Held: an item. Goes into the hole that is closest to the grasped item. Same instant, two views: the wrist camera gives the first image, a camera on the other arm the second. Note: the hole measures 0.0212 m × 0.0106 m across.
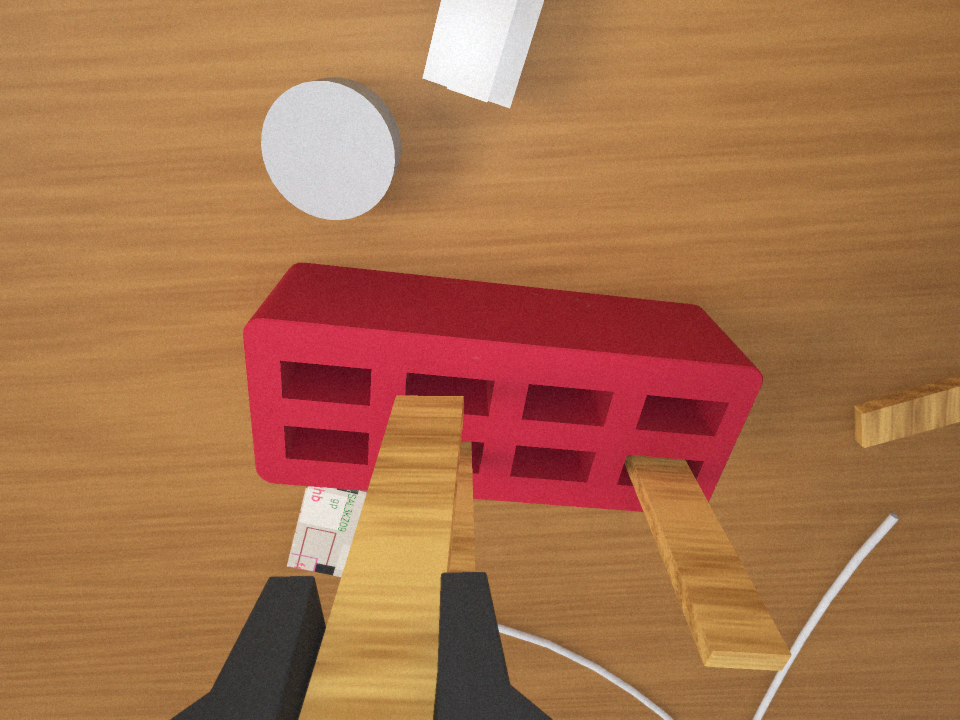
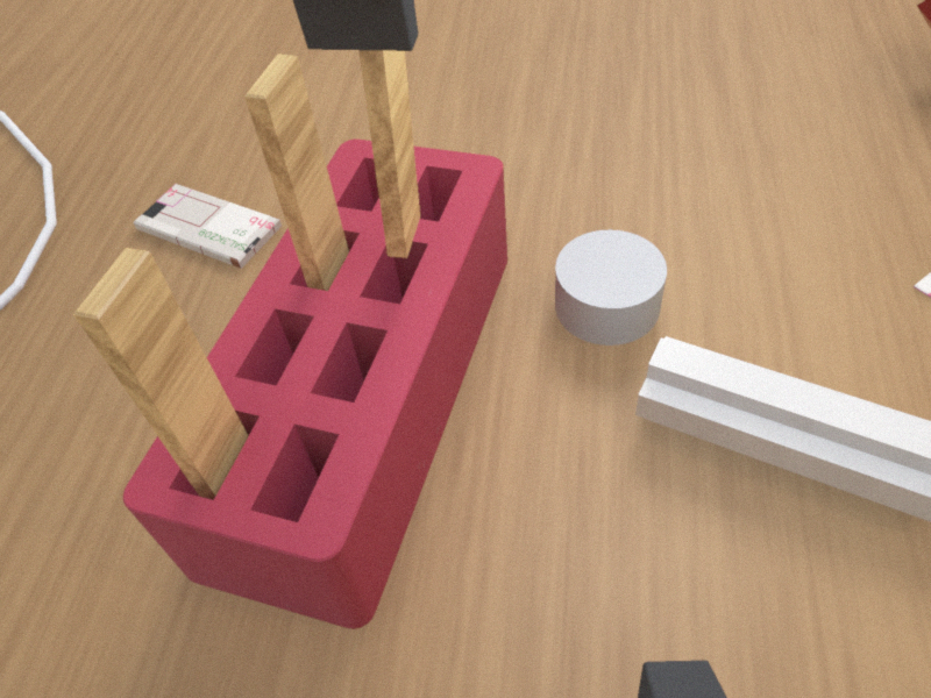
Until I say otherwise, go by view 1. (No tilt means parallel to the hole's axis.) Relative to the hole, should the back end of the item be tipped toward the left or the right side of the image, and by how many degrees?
Toward the right side, 3 degrees
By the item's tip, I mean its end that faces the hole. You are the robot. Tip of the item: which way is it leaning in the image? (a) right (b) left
a
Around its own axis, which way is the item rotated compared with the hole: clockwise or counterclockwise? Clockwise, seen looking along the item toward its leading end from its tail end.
counterclockwise
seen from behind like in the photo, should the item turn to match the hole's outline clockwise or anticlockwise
clockwise
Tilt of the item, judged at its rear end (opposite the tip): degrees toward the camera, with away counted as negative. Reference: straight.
2°
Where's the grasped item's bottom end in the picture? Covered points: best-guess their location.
(430, 403)
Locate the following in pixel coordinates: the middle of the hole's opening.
(448, 395)
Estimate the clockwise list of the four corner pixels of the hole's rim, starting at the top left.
(406, 372), (494, 380), (488, 416), (403, 408)
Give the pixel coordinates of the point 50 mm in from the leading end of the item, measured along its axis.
(395, 583)
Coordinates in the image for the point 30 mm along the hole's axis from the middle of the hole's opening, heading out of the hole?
(446, 479)
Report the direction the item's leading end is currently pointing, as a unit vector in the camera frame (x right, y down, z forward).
[0.04, -0.47, 0.88]
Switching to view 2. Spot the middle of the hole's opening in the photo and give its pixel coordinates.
(394, 269)
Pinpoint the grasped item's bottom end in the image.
(404, 237)
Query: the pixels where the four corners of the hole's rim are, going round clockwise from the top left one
(389, 237), (428, 243), (400, 304), (359, 296)
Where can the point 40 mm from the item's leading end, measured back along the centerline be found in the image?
(387, 87)
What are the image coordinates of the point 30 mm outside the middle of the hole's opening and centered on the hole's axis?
(375, 173)
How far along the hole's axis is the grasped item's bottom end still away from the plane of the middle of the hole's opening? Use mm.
7 mm
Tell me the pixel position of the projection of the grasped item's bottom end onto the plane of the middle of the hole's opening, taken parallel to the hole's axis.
(408, 258)
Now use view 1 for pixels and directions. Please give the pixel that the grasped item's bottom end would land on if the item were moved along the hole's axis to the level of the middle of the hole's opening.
(431, 386)
